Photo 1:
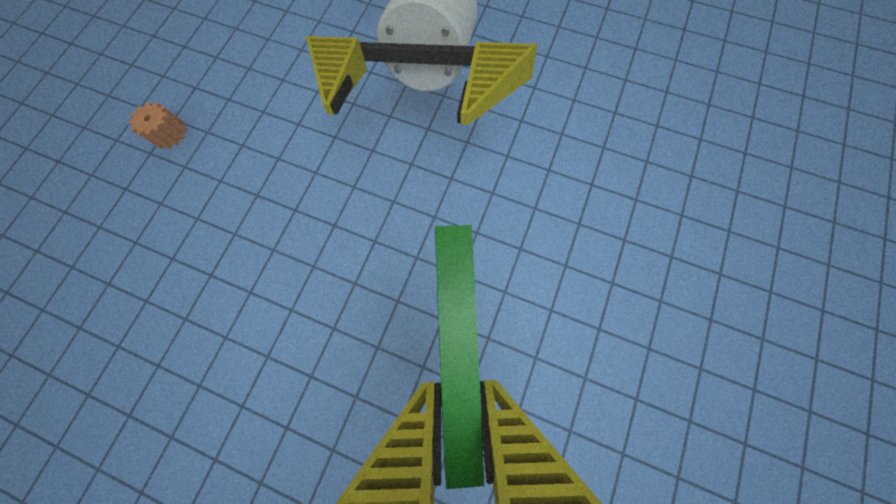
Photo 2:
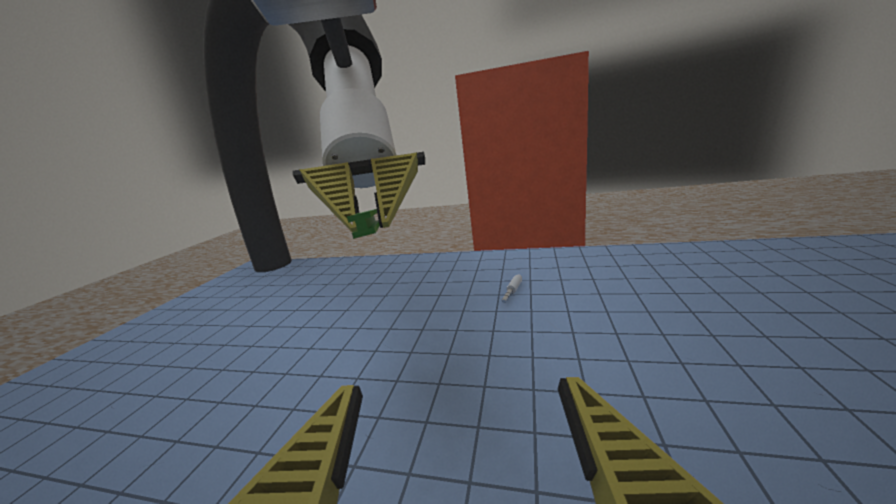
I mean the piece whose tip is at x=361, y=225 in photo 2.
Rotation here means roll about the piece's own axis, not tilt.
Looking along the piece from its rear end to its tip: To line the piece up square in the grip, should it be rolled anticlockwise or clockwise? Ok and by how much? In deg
Anticlockwise, 4.4°
